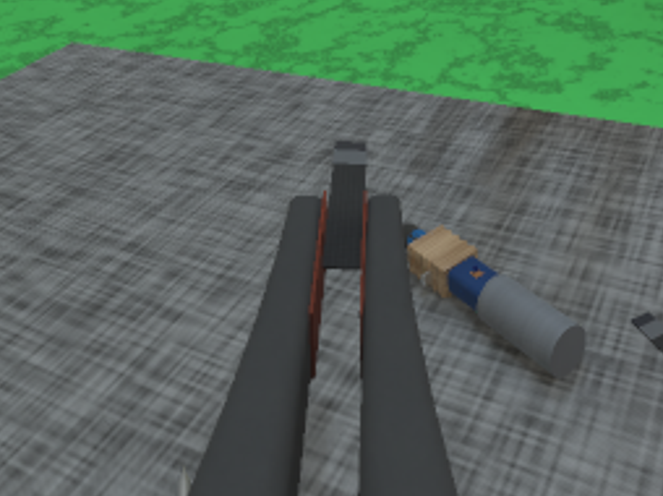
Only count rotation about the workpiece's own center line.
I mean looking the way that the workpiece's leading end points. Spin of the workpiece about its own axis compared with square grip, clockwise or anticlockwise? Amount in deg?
clockwise, 4°
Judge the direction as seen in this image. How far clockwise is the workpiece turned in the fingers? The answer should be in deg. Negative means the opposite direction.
+4
